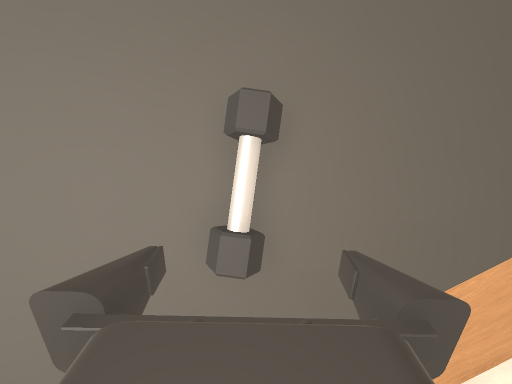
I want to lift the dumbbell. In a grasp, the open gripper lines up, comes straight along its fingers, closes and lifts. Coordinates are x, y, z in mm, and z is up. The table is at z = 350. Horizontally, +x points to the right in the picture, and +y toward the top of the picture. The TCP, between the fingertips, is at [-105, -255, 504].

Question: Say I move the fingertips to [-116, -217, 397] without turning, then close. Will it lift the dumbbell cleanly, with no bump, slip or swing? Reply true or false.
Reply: false
